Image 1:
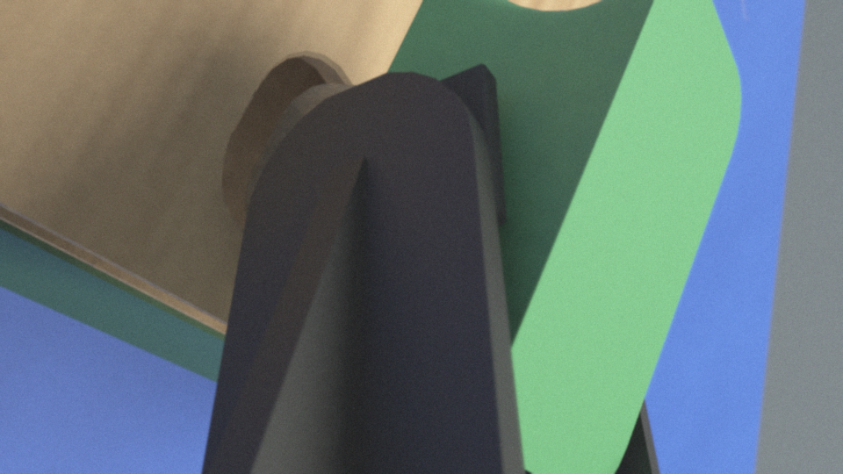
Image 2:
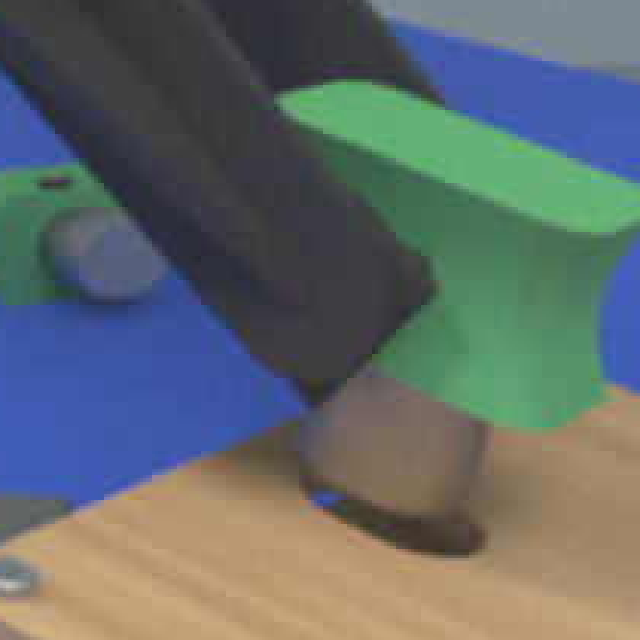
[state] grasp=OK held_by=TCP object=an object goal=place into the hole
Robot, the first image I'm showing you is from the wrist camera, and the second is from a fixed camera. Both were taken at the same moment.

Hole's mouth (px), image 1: (296, 150)
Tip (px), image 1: (309, 175)
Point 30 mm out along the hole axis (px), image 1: (519, 184)
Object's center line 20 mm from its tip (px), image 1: (453, 201)
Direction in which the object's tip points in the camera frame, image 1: [-0.76, -0.17, 0.63]
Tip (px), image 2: (379, 475)
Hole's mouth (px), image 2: (393, 509)
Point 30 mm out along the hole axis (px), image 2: (461, 266)
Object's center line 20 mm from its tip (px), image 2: (423, 314)
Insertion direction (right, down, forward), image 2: [-0.21, 0.91, 0.37]
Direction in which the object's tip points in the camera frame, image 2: [-0.21, 0.91, 0.37]
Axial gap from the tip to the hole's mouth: 0.33 cm
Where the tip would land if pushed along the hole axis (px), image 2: (372, 501)
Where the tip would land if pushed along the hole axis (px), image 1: (289, 172)
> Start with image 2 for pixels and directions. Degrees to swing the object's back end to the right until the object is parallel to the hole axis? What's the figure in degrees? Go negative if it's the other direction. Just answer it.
0.0
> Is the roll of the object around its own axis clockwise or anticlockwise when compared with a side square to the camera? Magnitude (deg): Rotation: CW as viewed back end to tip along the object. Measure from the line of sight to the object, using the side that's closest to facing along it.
24.1° clockwise
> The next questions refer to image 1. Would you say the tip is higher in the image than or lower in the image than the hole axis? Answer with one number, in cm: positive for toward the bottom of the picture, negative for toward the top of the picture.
0.25
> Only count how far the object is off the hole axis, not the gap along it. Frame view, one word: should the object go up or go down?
up
